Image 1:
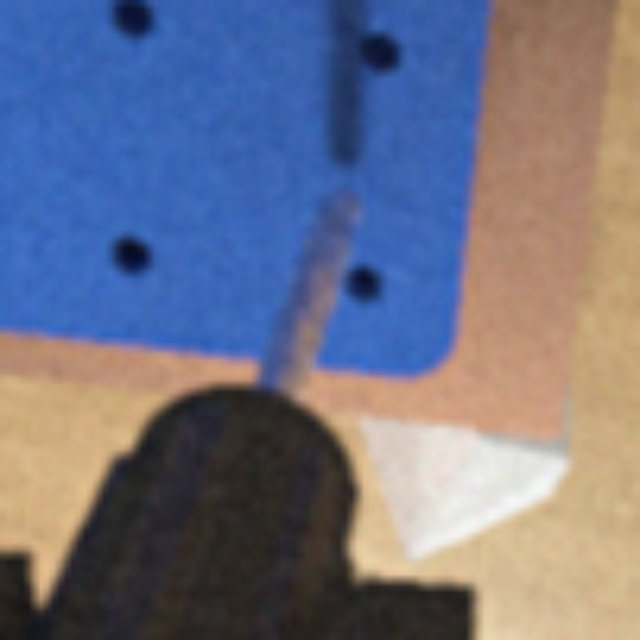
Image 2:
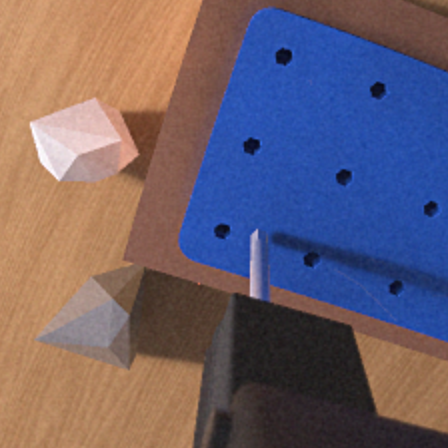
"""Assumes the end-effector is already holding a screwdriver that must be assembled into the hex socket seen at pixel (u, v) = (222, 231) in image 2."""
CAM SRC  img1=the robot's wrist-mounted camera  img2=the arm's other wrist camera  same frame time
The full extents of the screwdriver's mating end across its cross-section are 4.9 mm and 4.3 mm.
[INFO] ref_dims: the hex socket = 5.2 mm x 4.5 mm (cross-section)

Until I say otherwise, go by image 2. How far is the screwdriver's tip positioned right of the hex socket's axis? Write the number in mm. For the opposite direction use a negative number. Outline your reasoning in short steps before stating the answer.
Tip at (259, 236), hex socket at (222, 231)
Gap along the axis ≈ 3.0 mm
Pushed straight in, it lands at (259, 233)
Its miss has a component of 36.8 px right
Scale that way ≈ 3.43 px/mm
Offset = 36.8 / 3.43 = 10.7 mm
So: 10.7
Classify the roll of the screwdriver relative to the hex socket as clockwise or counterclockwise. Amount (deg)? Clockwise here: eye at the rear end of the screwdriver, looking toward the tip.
Hard to tell from this view: probably between 5° clockwise and 25° counterclockwise. A closer look or another angle would help.
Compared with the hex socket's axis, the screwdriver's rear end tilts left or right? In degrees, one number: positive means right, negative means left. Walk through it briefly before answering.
Tip at (259, 236)
30 mm back along its center line: (260, 273)
If it were straight, that would be at (259, 276)
The difference has a component of 0.1 px right
At about 3.98 px/mm, that's 0.1 / 3.98 = 0.0 mm
Its rear end leans asin(0.0 / 30) = 0° that way
So: 0
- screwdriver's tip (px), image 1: (342, 206)
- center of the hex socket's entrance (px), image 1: (363, 284)
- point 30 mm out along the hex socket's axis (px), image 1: (342, 384)
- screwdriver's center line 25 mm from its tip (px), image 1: (314, 284)
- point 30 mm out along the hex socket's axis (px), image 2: (217, 270)
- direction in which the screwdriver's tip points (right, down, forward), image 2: [0.00, -0.46, 0.89]
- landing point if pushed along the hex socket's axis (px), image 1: (344, 197)
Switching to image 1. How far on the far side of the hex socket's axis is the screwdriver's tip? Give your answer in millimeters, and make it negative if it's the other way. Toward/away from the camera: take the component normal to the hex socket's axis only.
-9.8
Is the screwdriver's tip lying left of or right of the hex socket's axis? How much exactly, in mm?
4.4 mm left
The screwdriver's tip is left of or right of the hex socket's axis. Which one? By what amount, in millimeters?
4.4 mm left
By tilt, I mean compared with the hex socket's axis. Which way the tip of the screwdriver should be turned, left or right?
It should be turned to the left.
